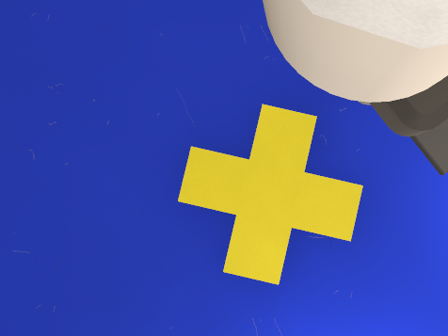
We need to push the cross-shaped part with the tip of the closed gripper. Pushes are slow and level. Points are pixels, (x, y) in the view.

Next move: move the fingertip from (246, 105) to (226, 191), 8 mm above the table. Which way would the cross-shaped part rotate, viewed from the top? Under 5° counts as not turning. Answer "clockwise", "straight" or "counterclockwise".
counterclockwise
